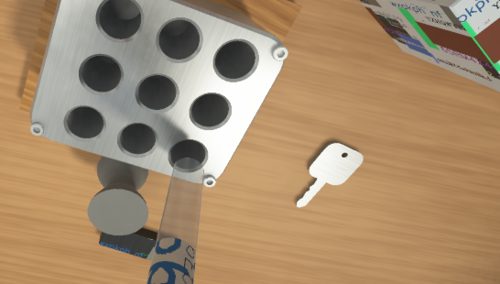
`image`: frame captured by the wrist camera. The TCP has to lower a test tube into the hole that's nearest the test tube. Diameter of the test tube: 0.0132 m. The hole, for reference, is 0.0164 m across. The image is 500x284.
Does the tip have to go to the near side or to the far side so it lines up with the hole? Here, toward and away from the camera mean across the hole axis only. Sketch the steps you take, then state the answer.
Tip at (188, 168), hole at (188, 156)
Gap along the axis ≈ 10.0 mm
Pushed straight in, it lands at (186, 155)
Its miss has a component of 1.5 px to the near side
Scale that way ≈ 1.8 px/mm
Offset = 1.5 / 1.8 = 0.8 mm
Final answer: far side
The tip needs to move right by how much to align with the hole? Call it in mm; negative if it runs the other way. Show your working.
Tip at (188, 168), hole at (188, 156)
Gap along the axis ≈ 10.0 mm
Pushed straight in, it lands at (186, 155)
Its miss has a component of 1.5 px left
Scale that way ≈ 2.17 px/mm
Offset = 1.5 / 2.17 = 0.7 mm
Final answer: +0.7
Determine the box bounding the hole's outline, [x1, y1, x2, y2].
[170, 141, 205, 170]
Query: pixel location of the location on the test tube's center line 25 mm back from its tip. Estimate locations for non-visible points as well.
(181, 212)
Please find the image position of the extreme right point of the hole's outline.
(205, 153)
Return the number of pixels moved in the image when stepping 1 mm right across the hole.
2.2
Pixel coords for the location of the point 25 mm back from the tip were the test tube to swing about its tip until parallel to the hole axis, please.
(197, 213)
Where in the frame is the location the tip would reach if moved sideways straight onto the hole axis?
(190, 170)
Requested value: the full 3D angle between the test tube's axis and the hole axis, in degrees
13
